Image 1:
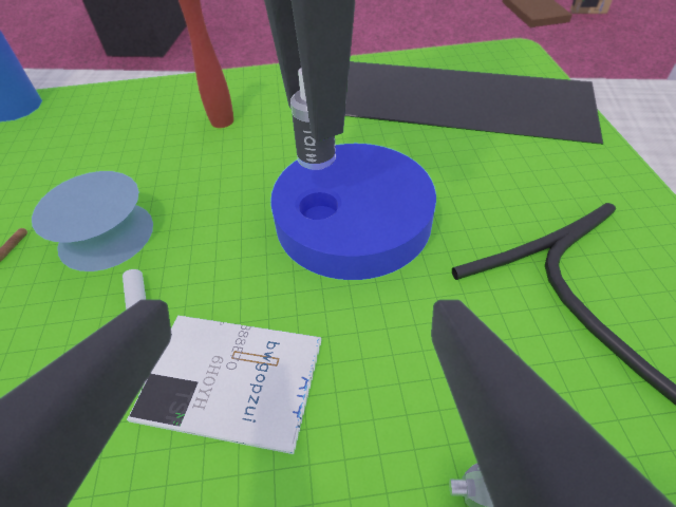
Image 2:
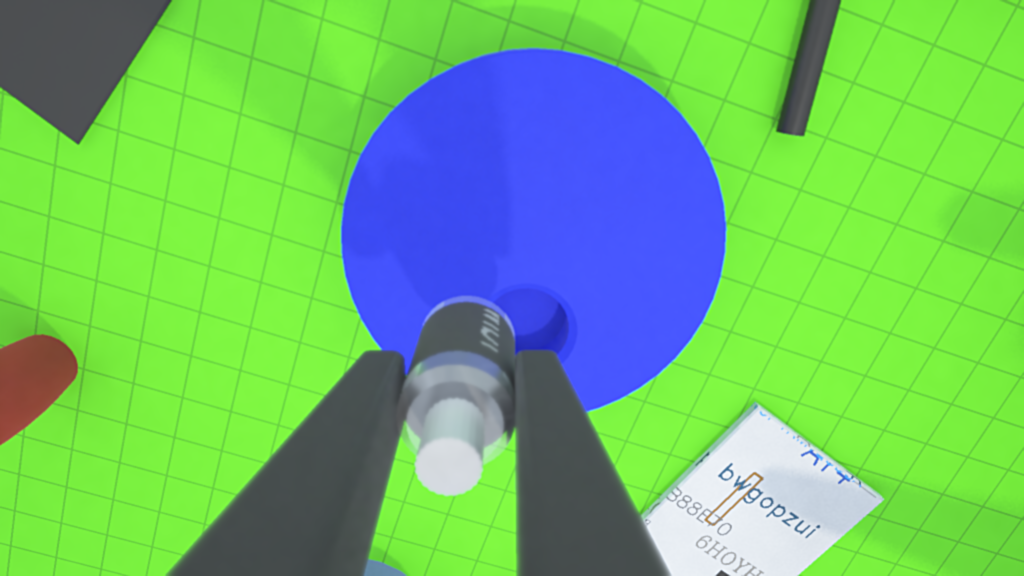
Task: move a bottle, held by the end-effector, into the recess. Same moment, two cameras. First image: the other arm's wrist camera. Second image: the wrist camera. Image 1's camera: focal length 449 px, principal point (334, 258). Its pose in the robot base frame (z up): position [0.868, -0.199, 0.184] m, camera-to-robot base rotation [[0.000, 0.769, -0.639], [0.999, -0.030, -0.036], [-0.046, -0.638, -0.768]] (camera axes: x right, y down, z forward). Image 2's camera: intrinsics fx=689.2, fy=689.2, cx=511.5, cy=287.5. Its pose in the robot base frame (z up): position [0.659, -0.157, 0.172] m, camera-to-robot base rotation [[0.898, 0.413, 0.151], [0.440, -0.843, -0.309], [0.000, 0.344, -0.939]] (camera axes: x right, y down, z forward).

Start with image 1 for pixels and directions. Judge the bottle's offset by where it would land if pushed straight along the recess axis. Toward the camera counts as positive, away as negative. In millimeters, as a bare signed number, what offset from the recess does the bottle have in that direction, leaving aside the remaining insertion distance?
-14.2
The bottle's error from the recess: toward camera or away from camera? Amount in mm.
Away from camera, 14.2 mm.
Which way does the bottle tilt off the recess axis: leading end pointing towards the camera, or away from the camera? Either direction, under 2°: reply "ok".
ok
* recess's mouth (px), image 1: (318, 203)
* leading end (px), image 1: (316, 160)
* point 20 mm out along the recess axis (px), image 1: (315, 173)
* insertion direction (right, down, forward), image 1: [0.05, 0.64, 0.77]
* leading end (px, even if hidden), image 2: (468, 336)
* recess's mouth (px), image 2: (526, 331)
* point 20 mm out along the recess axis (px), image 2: (527, 369)
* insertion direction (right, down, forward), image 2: [0.00, -0.34, 0.94]
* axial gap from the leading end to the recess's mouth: 17.1 mm
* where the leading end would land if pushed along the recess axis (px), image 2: (472, 307)
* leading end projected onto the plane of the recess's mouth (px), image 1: (319, 185)
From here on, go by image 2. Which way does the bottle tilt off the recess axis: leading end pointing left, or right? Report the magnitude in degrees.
0°
